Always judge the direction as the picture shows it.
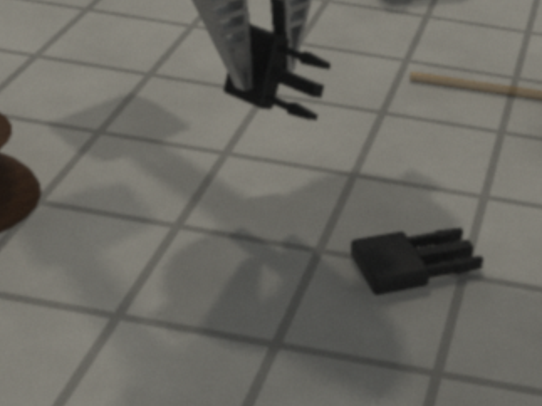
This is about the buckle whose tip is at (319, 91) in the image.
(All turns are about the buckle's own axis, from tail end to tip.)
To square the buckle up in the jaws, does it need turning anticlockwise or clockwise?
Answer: anticlockwise
